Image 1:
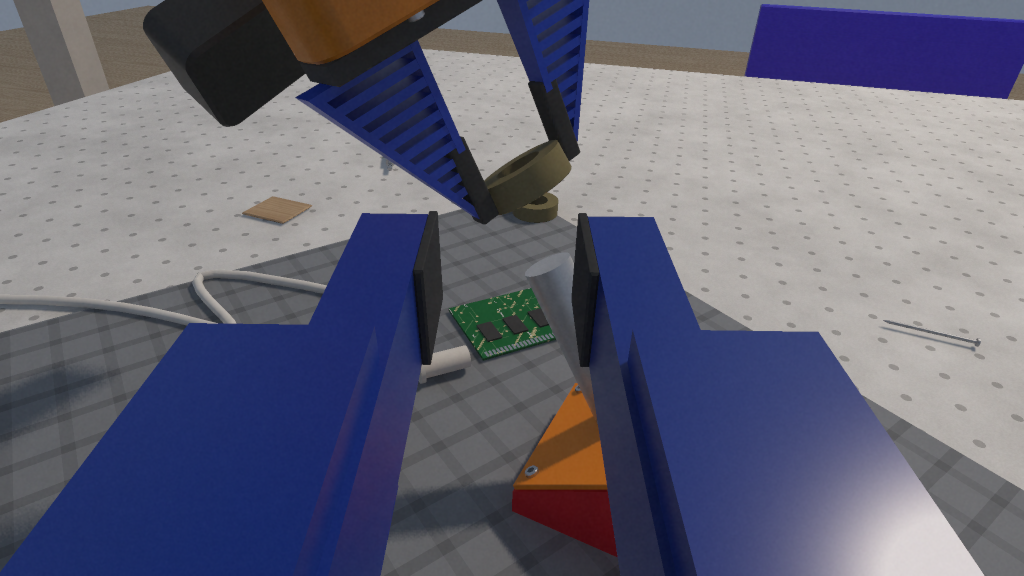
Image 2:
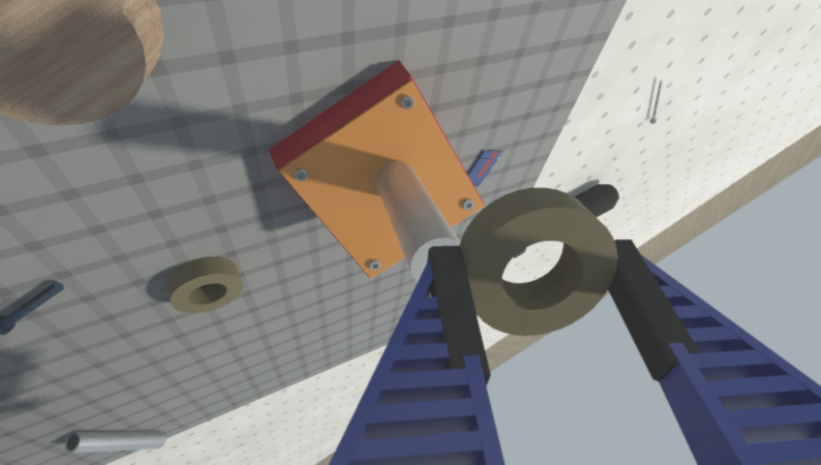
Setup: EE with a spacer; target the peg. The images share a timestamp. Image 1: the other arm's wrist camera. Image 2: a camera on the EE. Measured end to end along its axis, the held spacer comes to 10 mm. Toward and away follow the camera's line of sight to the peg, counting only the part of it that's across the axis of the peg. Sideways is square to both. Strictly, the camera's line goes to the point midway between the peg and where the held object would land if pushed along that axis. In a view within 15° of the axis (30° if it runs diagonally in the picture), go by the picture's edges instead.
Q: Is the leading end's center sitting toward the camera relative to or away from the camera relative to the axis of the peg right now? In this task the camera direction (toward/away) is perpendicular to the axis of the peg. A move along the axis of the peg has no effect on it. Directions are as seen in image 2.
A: Toward
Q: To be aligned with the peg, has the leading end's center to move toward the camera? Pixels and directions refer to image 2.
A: No
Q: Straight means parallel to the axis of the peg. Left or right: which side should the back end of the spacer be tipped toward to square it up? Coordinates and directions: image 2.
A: Right
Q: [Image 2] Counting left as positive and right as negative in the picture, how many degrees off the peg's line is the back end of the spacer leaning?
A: 6°
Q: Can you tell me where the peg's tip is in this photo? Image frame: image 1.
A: (547, 264)
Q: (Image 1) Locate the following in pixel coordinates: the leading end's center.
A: (532, 189)
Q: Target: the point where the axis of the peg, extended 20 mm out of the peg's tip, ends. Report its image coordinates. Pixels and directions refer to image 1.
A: (521, 208)
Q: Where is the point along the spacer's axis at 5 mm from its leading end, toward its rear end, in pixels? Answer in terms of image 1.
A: (524, 177)
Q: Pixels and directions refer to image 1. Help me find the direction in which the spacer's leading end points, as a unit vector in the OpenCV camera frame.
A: [0.51, 0.79, 0.33]
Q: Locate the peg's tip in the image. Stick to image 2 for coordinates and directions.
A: (439, 263)
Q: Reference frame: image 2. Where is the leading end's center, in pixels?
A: (526, 251)
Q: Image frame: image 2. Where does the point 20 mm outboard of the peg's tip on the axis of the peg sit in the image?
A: (462, 309)
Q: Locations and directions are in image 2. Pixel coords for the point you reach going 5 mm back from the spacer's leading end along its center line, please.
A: (533, 263)
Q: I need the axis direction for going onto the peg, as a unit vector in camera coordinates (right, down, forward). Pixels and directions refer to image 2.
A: [-0.22, -0.47, 0.86]
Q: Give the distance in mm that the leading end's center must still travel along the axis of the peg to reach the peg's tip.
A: 20.7 mm
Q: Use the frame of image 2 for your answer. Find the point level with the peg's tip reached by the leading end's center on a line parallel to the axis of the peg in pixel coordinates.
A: (490, 211)
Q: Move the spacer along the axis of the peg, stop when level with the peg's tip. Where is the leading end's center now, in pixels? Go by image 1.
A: (556, 243)
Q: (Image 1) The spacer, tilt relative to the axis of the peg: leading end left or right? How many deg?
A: 6° right
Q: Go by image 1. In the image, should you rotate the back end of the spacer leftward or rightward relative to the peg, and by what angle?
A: Rightward, 6°
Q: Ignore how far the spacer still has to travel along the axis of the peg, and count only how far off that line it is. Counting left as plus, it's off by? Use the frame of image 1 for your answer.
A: -5.8 mm
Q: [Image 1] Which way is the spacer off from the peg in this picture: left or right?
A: right
